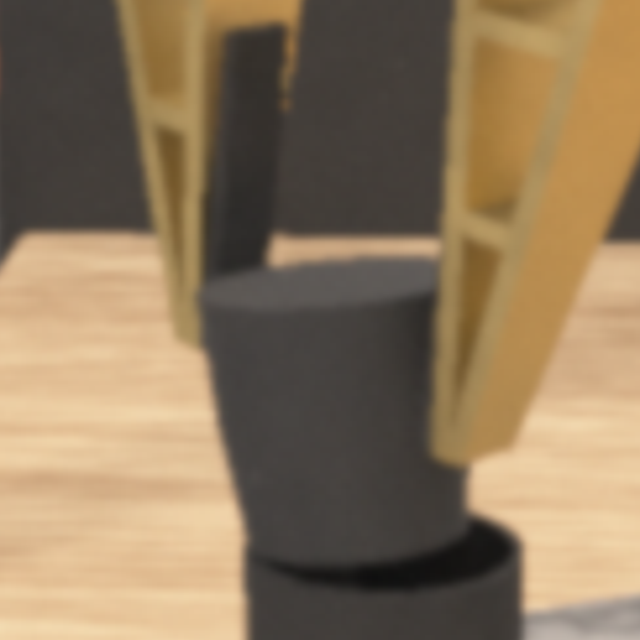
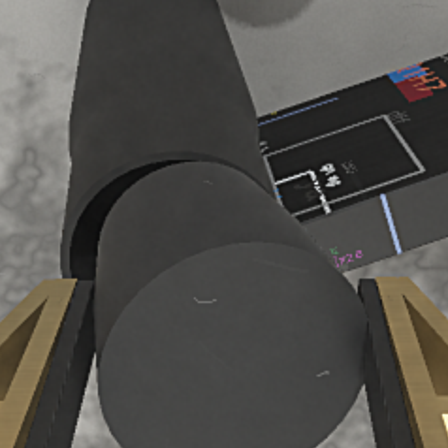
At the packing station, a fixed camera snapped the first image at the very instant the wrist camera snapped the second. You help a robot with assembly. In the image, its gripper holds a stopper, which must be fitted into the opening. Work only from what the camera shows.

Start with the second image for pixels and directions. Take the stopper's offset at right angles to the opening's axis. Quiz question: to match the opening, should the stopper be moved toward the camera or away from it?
Away from it
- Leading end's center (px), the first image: [356, 532]
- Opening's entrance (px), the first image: [383, 545]
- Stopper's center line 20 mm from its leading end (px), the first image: [341, 370]
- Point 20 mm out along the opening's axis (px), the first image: [384, 386]
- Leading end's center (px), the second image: [190, 246]
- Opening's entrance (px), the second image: [176, 256]
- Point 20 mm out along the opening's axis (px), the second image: [183, 332]
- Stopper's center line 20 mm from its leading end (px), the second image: [219, 318]
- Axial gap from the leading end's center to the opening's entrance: 2 mm
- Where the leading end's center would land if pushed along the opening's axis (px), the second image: [189, 240]
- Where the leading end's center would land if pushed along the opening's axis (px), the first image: [356, 546]
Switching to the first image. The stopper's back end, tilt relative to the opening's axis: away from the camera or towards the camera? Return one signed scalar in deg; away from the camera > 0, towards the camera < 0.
+4.7
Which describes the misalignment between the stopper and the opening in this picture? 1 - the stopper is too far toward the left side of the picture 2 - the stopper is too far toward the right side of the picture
1
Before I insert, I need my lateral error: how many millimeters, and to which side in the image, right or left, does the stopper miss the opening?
3 mm, left
